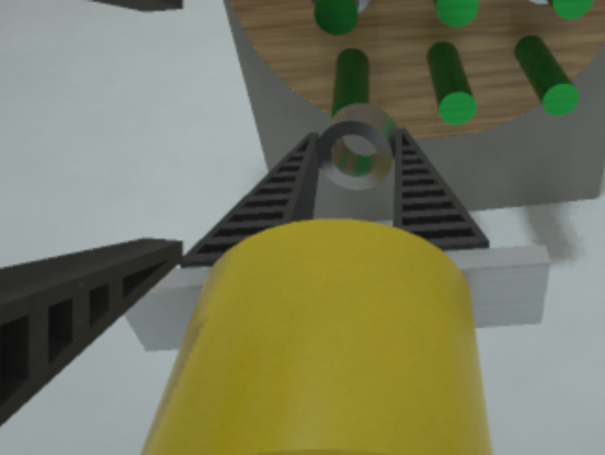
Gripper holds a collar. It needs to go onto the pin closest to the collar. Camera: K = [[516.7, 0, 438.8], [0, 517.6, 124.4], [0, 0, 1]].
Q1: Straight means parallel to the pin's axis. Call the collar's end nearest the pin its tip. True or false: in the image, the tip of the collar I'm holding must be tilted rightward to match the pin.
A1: False
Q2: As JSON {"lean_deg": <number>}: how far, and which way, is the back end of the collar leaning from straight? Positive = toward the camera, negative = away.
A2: {"lean_deg": 10}
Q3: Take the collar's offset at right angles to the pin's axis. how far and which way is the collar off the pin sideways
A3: 4.6 mm right
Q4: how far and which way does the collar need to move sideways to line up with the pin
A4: 4.6 mm left
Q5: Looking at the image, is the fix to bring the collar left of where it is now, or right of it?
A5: The fix is to bring it left.
